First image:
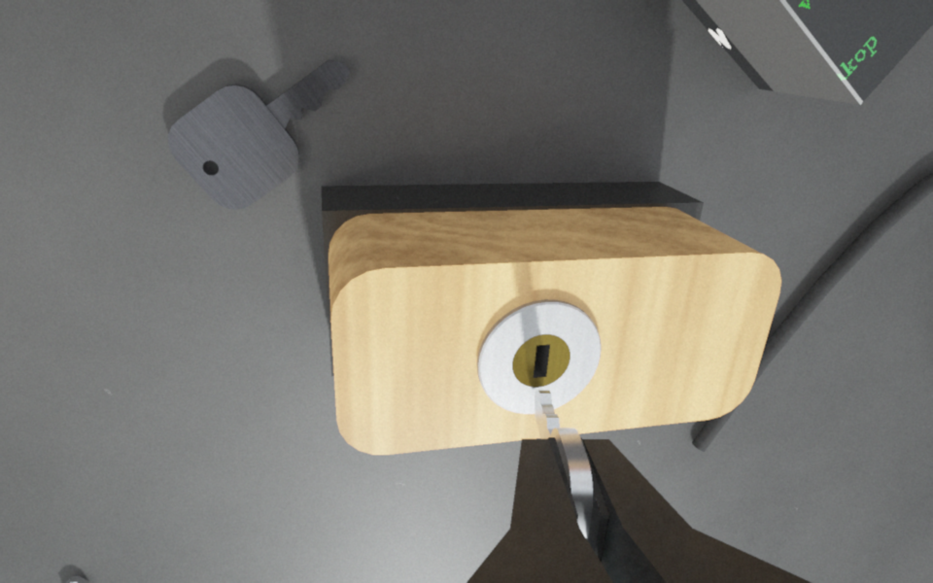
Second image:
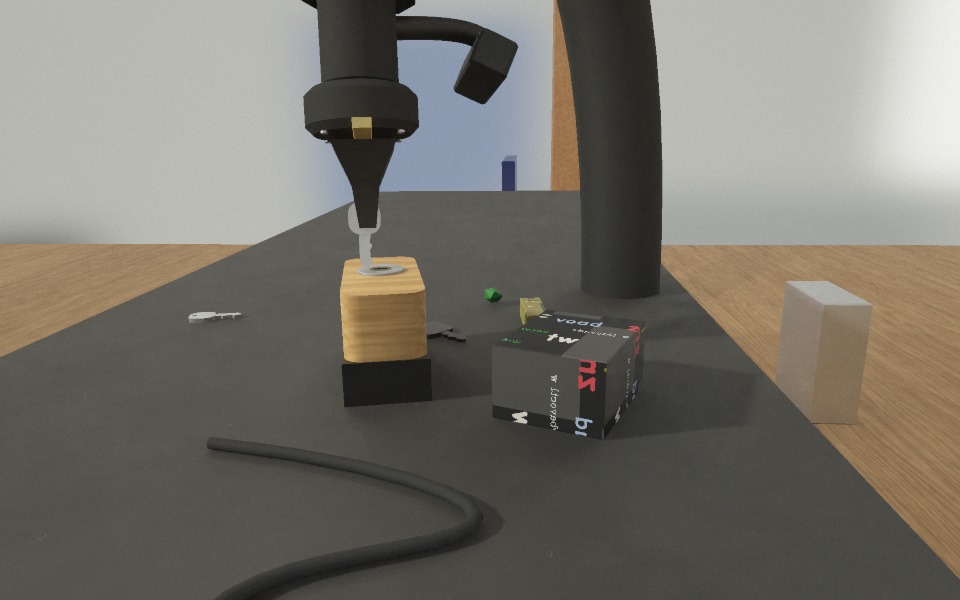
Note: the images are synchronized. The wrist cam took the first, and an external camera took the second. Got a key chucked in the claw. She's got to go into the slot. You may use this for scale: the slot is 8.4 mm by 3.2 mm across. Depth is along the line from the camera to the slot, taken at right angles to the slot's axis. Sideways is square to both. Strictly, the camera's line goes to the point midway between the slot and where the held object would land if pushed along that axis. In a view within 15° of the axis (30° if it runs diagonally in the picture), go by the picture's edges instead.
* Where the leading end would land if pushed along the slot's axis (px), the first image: (538, 392)

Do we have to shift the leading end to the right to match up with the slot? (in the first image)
Yes

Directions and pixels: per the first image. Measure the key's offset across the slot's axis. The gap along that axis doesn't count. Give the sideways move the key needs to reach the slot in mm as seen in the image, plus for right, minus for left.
+4 mm

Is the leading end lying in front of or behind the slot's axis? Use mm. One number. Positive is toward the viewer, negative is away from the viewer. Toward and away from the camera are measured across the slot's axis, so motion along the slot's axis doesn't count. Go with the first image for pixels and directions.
-7
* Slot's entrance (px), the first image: (541, 361)
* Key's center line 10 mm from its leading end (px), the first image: (548, 422)
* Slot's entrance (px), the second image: (380, 268)
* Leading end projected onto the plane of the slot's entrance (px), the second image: (367, 269)

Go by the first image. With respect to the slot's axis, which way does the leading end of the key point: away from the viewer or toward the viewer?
Away

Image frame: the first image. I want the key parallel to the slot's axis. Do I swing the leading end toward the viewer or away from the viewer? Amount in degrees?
5 degrees toward
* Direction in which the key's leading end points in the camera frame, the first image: [-0.04, -0.42, 0.91]

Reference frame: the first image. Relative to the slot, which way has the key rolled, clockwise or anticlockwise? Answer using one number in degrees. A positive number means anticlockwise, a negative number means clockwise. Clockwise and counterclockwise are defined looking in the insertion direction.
0
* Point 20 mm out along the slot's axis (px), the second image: (379, 236)

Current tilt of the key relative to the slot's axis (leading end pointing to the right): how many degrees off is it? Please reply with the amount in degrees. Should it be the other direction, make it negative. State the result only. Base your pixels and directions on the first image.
+8

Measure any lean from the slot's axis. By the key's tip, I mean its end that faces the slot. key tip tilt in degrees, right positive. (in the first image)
8
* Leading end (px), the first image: (540, 395)
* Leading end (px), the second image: (366, 267)
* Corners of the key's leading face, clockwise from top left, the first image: (535, 391), (546, 391), (545, 399), (534, 399)
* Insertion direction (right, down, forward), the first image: [-0.21, -0.41, 0.89]
